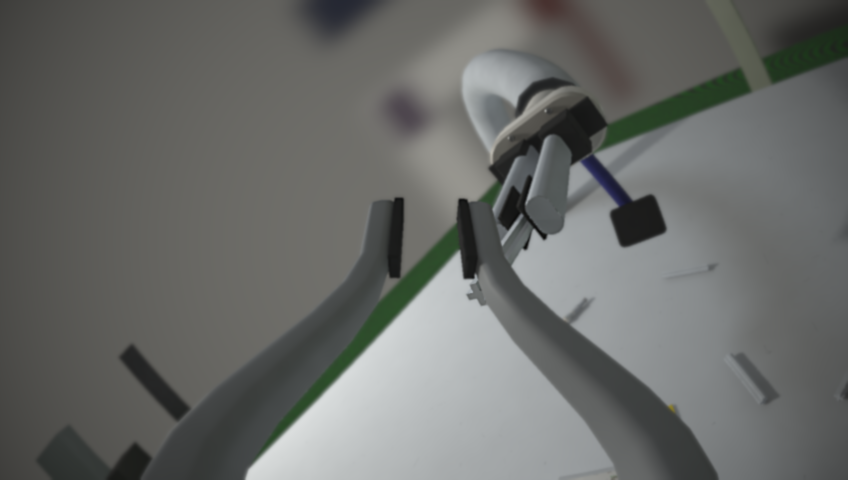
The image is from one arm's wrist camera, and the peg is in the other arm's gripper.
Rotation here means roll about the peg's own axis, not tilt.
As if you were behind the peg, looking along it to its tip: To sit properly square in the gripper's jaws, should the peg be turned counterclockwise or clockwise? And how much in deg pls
Clockwise, 10.4°
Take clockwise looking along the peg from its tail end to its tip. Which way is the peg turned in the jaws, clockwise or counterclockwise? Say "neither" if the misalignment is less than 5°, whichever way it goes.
Counterclockwise
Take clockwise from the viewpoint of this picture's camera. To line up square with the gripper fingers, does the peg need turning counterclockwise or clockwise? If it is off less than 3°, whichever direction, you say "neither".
Counterclockwise
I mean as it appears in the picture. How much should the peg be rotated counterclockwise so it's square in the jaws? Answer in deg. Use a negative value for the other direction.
10.4
